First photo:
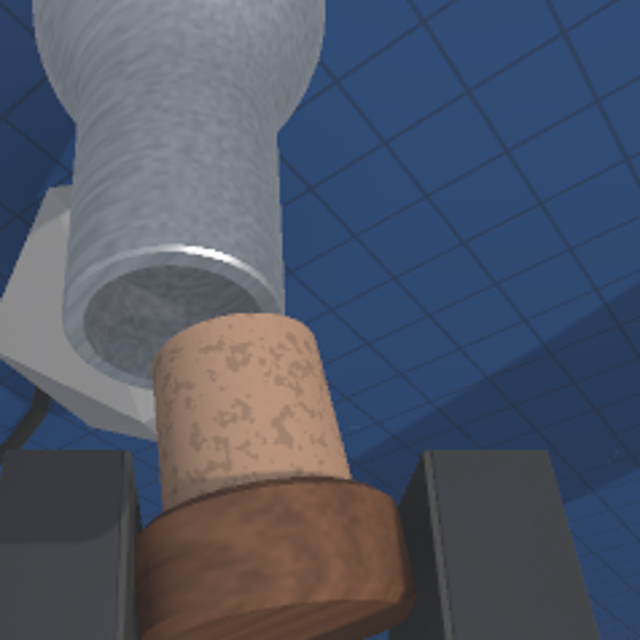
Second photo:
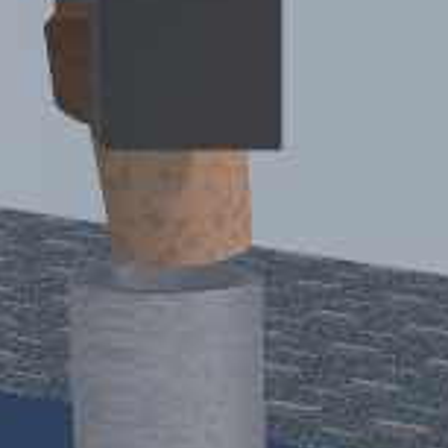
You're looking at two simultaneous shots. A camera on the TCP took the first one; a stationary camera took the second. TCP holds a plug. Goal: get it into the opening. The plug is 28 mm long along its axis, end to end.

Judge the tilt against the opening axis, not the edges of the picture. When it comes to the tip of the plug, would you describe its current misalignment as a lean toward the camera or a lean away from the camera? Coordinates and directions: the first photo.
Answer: Toward
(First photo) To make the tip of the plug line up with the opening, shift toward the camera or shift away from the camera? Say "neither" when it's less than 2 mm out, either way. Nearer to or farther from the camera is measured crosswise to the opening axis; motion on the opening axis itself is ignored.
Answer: neither
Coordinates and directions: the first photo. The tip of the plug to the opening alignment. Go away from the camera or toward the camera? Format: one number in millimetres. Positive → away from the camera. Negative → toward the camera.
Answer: 1
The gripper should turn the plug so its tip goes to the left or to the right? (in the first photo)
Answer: So the tip goes to the right.
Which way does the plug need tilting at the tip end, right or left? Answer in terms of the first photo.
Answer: Right
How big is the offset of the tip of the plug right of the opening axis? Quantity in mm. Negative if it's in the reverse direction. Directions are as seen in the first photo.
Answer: 6
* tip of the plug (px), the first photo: (234, 360)
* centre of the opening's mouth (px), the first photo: (174, 329)
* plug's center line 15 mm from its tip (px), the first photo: (257, 500)
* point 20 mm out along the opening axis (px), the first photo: (171, 501)
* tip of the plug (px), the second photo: (183, 244)
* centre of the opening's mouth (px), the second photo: (165, 276)
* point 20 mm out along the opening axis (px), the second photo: (160, 110)
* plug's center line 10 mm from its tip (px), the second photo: (172, 163)
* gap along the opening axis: 5 mm
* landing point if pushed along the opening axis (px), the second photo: (184, 285)
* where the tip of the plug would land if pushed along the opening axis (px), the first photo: (233, 321)
